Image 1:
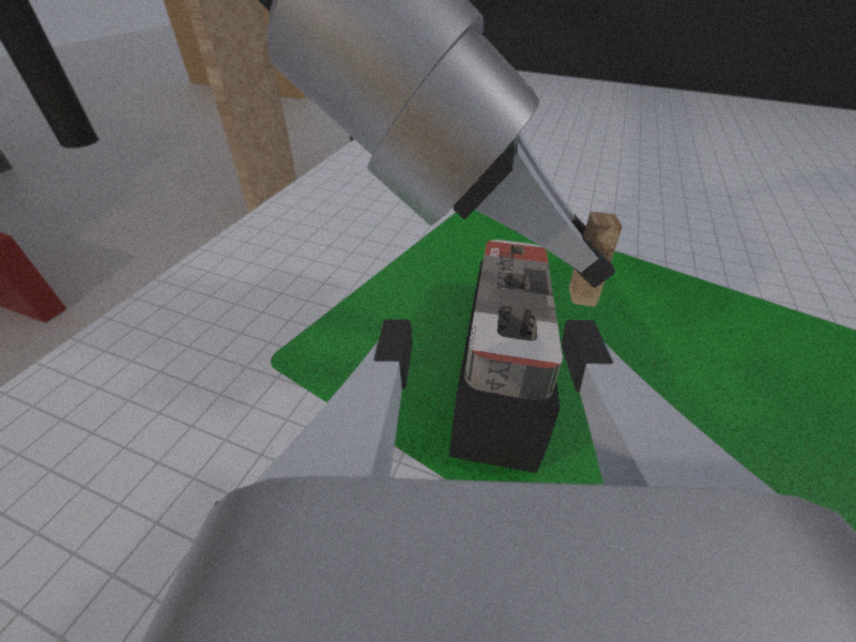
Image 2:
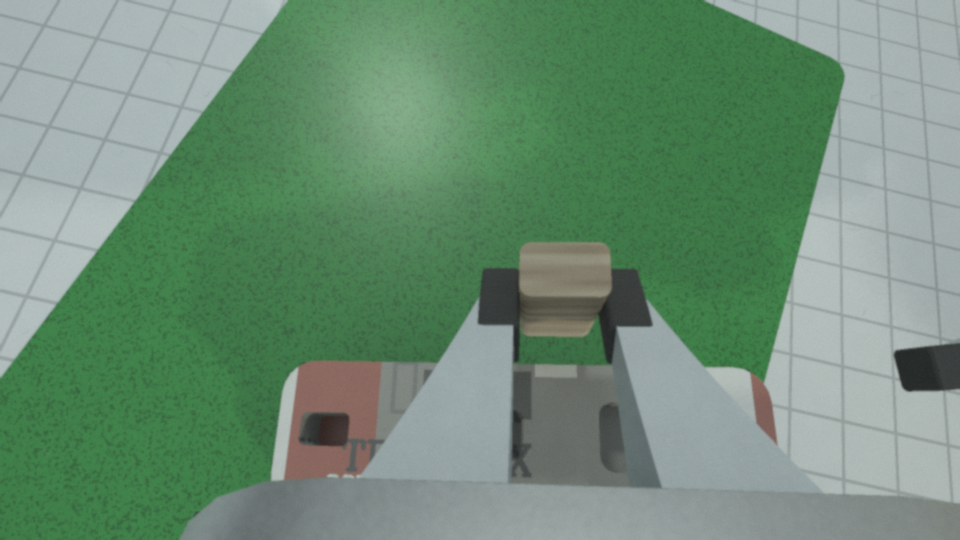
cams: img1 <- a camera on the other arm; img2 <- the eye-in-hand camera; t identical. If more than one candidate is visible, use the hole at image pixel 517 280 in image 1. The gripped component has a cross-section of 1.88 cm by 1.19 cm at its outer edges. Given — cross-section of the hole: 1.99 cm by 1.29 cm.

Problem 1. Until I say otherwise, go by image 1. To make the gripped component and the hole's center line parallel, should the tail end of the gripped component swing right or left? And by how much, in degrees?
0 degrees
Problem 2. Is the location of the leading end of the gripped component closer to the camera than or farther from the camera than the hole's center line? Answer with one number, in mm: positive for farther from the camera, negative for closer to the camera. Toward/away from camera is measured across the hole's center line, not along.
-13.5
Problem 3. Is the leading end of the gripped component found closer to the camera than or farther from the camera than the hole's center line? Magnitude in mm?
Closer, 13.5 mm
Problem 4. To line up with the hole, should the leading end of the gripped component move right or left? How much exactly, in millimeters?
Left, 34.3 mm
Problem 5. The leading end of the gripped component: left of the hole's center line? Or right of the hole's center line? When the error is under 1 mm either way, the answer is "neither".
Right
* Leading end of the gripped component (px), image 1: (582, 296)
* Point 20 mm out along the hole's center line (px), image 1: (523, 246)
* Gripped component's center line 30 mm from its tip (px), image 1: (599, 239)
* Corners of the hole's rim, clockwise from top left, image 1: (506, 271), (528, 274), (529, 290), (505, 286)
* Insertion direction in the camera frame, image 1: [-0.06, 0.84, 0.54]
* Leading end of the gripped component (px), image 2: (554, 315)
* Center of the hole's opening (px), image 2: (484, 433)
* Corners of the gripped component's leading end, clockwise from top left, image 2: (520, 294), (588, 294), (589, 336), (520, 335)
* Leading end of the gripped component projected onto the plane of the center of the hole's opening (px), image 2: (553, 319)
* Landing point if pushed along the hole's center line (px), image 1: (579, 305)
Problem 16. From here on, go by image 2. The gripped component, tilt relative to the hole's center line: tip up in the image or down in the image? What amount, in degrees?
0 degrees
